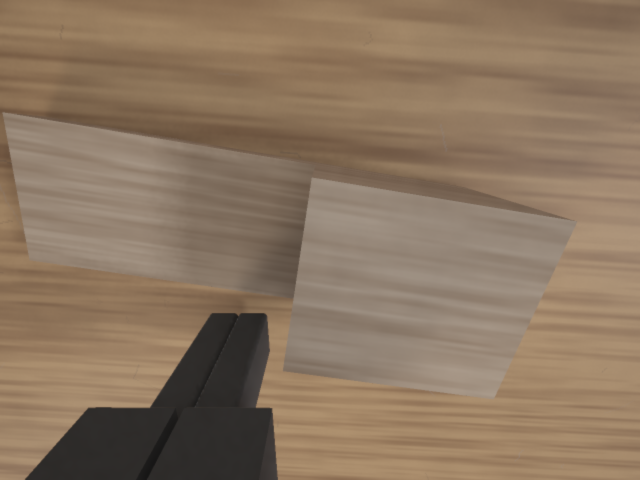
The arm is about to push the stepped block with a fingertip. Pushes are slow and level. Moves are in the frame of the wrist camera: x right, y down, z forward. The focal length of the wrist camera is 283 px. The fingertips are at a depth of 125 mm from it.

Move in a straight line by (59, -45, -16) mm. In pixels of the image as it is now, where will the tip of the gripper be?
(381, 231)

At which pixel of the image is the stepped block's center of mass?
(314, 243)

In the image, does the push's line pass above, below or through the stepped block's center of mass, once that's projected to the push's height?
Below it

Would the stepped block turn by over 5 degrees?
Yes.
